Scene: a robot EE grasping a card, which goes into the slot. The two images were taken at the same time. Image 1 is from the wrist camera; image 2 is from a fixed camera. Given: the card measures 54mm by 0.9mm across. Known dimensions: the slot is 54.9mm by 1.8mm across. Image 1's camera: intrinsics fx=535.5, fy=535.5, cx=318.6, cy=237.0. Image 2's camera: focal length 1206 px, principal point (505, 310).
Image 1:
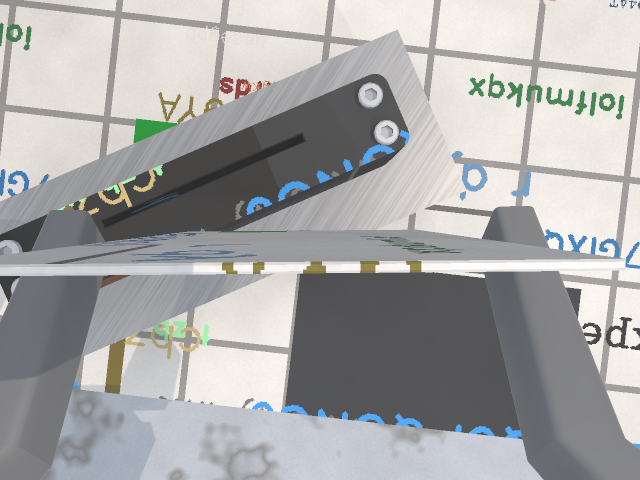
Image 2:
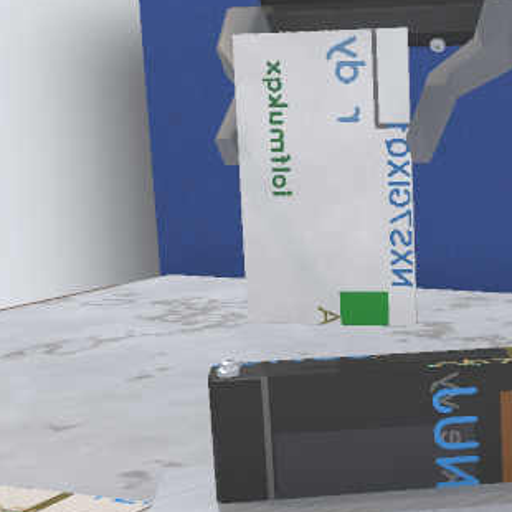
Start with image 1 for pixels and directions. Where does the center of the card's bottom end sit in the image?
(302, 232)

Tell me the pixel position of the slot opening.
(203, 180)

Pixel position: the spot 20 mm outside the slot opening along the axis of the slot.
(183, 171)

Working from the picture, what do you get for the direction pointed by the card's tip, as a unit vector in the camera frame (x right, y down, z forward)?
[-0.01, -0.04, 1.00]

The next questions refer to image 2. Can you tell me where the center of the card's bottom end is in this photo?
(331, 324)

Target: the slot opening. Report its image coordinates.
(396, 362)

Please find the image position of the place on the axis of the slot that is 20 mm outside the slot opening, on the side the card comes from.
(393, 293)

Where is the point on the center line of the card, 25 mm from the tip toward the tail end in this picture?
(327, 241)

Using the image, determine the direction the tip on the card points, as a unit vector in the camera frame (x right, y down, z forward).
[0.02, 0.99, 0.15]

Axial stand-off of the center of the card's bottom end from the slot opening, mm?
7.9 mm

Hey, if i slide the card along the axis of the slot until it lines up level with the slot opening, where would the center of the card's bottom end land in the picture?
(332, 350)

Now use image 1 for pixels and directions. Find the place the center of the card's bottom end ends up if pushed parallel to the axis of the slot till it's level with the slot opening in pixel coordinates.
(303, 232)

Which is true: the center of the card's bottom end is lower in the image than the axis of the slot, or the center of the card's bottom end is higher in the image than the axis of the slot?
lower

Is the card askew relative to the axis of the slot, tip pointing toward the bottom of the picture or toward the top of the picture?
up

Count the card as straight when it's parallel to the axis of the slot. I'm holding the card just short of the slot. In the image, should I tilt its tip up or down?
Down

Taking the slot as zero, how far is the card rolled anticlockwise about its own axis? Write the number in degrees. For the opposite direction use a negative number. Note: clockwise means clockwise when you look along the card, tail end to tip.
-23

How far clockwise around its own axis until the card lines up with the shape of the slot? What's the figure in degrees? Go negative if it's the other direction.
-23

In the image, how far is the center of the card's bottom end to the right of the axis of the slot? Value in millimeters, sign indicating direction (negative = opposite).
25.2

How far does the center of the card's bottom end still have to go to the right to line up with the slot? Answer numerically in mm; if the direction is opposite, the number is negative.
-25.2

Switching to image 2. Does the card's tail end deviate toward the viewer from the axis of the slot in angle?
no
